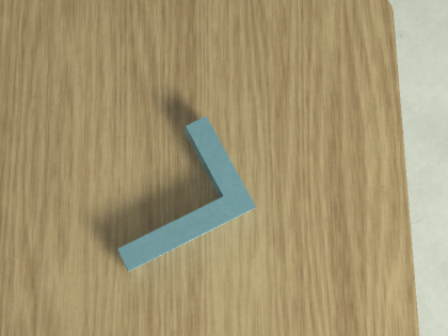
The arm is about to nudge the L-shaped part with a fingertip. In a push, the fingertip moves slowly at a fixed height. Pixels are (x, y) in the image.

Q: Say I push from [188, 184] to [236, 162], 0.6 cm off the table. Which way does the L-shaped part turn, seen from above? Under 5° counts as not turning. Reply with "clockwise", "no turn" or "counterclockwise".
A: clockwise
